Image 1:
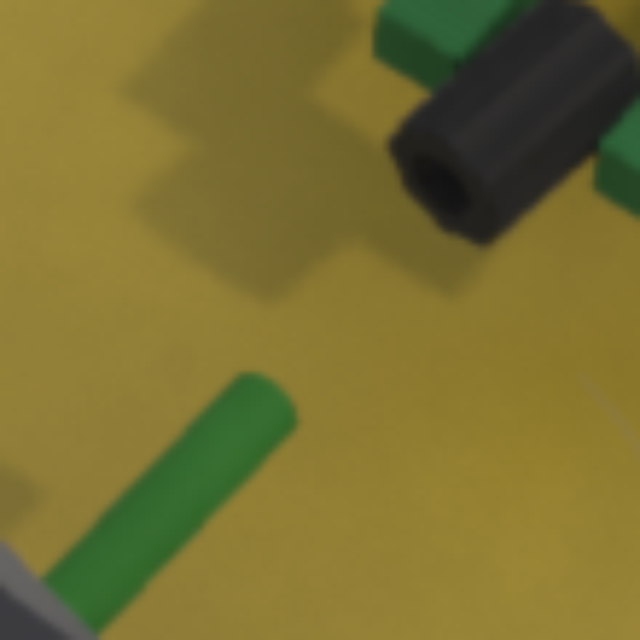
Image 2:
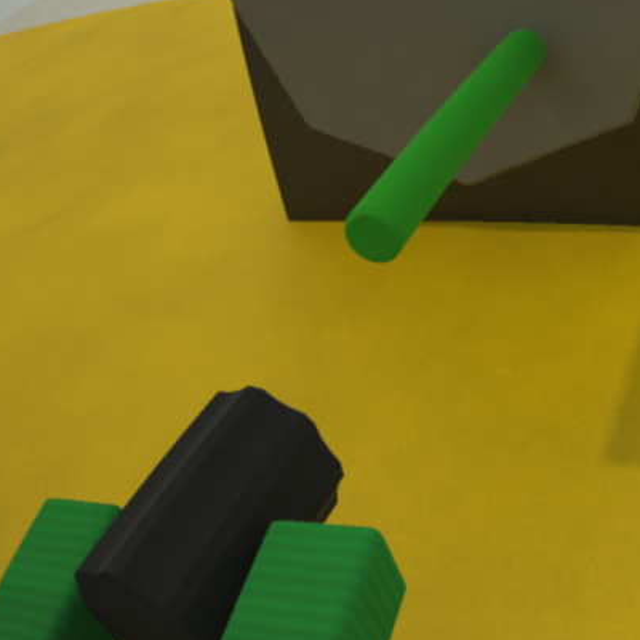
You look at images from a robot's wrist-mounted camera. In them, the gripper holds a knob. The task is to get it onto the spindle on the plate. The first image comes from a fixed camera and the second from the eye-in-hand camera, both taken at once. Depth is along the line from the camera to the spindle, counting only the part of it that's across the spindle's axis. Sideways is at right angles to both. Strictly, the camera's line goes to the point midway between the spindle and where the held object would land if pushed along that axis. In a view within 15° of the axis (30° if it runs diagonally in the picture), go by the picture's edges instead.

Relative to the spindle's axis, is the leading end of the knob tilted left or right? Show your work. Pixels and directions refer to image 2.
Leading end at (276, 448)
20 mm back along its center line: (152, 626)
If it were straight, that would be at (174, 637)
The difference has a component of 25.3 px left
At about 12.98 px/mm, that's 25.3 / 12.98 = 1.9 mm
Its rear end leans asin(1.9 / 20) = 5° that way, so its leading end points right
So: right
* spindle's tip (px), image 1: (270, 397)
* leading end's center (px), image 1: (442, 186)
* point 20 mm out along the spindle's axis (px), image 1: (406, 256)
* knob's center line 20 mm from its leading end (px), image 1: (587, 59)
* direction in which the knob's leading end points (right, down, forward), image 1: [-0.69, 0.55, -0.48]
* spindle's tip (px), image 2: (370, 238)
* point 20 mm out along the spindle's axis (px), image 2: (287, 356)
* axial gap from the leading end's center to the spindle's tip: 29.6 mm
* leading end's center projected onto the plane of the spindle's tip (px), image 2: (399, 255)
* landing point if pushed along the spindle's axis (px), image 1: (242, 392)
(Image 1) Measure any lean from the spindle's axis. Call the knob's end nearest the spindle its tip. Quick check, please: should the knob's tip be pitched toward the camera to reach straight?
Yes
